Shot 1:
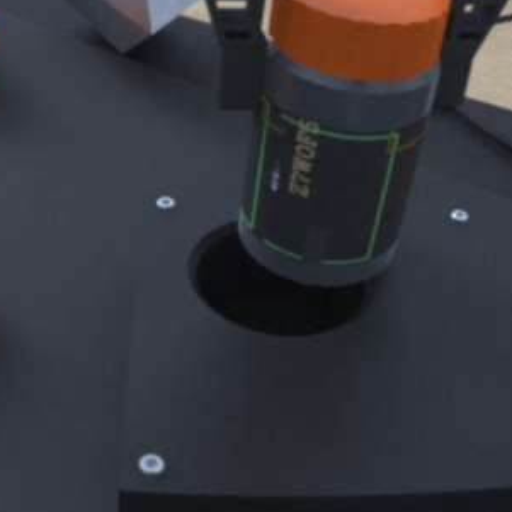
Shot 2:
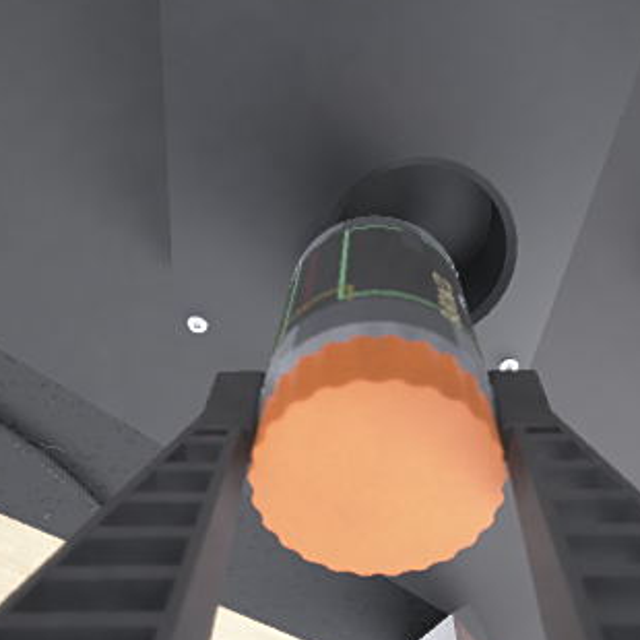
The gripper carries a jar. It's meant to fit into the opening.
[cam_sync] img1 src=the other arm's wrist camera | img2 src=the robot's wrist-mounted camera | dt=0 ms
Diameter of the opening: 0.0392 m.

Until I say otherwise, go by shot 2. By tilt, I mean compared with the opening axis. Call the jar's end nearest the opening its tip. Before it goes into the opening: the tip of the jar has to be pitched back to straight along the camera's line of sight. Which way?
Toward the lens
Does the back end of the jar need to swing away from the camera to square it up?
Yes
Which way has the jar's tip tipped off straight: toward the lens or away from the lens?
Away from the lens, by 3°.
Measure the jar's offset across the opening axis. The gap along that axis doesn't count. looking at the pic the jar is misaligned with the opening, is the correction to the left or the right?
to the right
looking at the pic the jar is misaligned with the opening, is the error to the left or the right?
to the left
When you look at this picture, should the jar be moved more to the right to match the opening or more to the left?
right
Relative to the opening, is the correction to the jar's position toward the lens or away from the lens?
Toward the lens
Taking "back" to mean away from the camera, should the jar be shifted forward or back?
forward
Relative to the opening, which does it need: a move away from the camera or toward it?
toward
